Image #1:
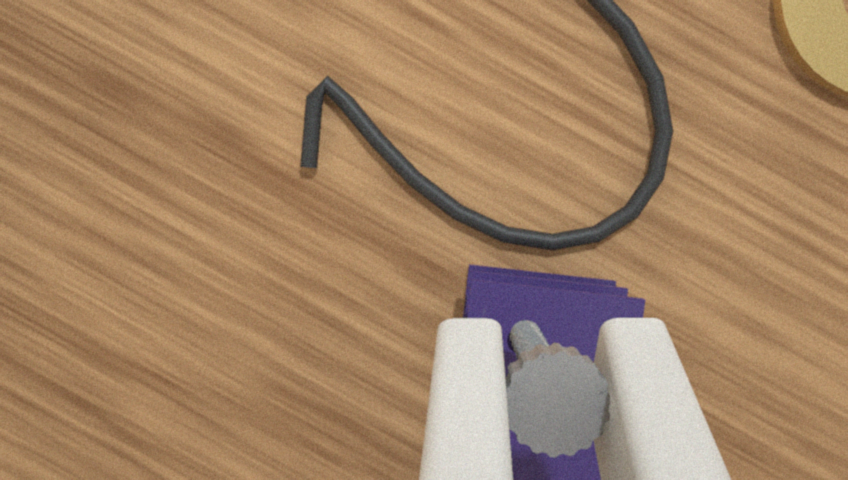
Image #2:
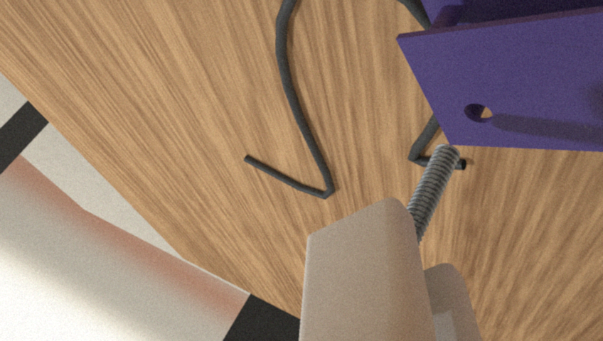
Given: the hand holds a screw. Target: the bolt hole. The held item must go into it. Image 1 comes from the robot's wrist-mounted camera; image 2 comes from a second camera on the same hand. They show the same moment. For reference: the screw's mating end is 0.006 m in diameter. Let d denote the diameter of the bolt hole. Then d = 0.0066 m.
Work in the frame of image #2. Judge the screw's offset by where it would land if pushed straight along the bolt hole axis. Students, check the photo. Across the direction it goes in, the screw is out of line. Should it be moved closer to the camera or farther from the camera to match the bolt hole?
Closer
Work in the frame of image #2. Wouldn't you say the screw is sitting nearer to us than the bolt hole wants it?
No
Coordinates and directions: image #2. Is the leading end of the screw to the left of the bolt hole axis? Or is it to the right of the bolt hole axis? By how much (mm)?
Left, 2.4 mm
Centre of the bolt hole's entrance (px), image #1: [523, 341]
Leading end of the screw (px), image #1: [525, 334]
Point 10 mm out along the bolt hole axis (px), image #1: [528, 353]
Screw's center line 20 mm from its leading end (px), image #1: [537, 362]
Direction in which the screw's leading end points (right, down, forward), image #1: [0.04, -0.09, 1.00]
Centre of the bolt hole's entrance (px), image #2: [478, 113]
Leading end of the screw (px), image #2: [448, 151]
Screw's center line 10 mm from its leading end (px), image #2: [432, 185]
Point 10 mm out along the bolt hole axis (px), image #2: [463, 146]
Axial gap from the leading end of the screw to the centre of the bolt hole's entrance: 10.8 mm
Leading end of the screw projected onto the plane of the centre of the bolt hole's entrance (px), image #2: [464, 116]
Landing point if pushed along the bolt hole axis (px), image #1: [519, 323]
